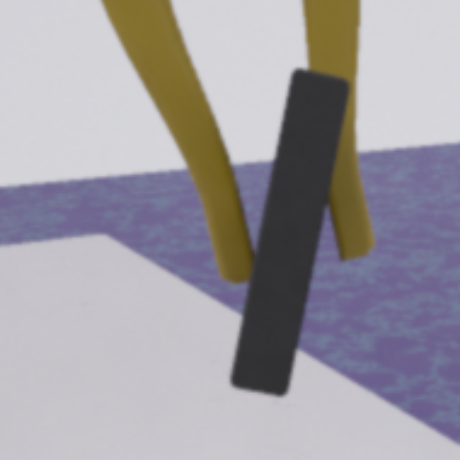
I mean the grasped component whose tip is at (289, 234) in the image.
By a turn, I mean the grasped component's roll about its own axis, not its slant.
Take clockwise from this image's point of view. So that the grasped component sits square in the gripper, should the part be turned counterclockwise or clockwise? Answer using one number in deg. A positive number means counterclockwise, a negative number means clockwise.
+24
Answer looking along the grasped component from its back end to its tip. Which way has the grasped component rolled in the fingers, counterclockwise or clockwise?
Counterclockwise
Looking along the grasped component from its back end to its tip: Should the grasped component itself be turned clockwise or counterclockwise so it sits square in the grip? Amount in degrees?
24 deg clockwise
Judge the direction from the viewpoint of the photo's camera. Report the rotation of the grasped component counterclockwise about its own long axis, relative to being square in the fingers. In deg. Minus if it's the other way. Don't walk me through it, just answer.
-24
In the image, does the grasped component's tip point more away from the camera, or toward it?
Toward
